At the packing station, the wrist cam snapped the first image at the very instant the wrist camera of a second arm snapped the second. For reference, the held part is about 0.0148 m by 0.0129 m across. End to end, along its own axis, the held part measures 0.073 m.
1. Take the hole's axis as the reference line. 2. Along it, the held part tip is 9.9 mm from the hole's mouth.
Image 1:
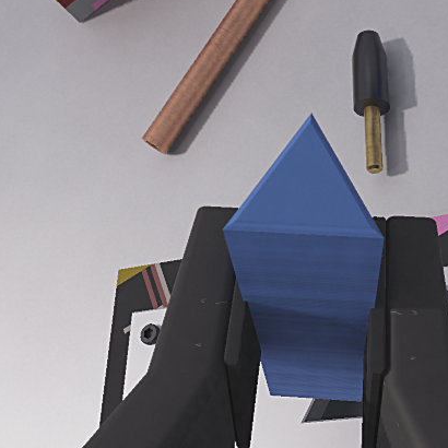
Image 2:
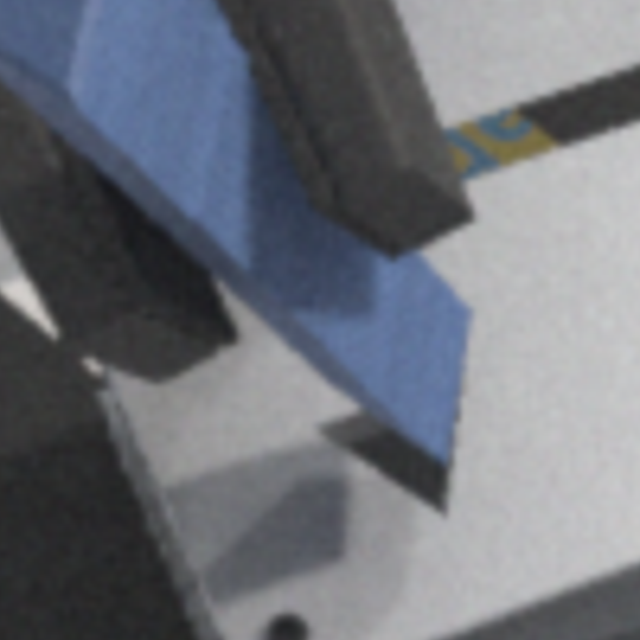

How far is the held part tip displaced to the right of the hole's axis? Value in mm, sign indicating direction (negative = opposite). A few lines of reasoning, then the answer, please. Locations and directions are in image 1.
Tip at (317, 373), hole at (343, 391)
Gap along the axis ≈ 9.9 mm
Pushed straight in, it lands at (339, 387)
Its miss has a component of 4.3 px to the left
Scale that way ≈ 5.38 px/mm
Offset = 4.3 / 5.38 = 0.8 mm
Final answer: -0.8

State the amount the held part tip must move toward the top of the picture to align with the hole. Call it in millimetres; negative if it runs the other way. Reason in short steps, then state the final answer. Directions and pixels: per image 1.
Tip at (317, 373), hole at (343, 391)
Gap along the axis ≈ 9.9 mm
Pushed straight in, it lands at (339, 387)
Its miss has a component of 4.8 px toward the top of the picture
Scale that way ≈ 5.81 px/mm
Offset = 4.8 / 5.81 = 0.8 mm
Final answer: -0.8

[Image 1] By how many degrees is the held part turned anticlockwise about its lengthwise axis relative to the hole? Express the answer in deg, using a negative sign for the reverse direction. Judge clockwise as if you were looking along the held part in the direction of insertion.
-4

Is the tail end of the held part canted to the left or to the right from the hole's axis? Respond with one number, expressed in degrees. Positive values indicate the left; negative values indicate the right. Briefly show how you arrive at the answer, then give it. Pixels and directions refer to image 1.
Tip at (317, 373)
50 mm back along its center line: (310, 270)
If it were straight, that would be at (159, 268)
The difference has a component of 140.6 px to the right
At about 7.61 px/mm, that's 140.6 / 7.61 = 18.5 mm
Its tail end leans asin(18.5 / 50) = 22° that way, so its tip points to the left
Final answer: -22

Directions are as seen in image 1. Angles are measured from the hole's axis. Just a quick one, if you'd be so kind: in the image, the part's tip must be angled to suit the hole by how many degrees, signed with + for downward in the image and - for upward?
+2°

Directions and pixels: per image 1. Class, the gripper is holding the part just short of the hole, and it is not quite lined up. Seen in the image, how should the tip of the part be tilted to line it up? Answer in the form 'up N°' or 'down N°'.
down 2°
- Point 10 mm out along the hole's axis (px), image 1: (321, 377)
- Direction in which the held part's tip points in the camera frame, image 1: [0.04, 0.49, 0.87]
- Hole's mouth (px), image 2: (406, 437)
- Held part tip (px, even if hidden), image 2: (418, 389)
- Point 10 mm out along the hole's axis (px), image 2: (406, 385)
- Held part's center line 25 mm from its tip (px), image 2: (312, 281)
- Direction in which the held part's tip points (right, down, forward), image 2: [0.37, 0.21, 0.90]
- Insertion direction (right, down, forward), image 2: [0.02, 0.34, 0.94]
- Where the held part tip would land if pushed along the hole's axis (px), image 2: (418, 441)
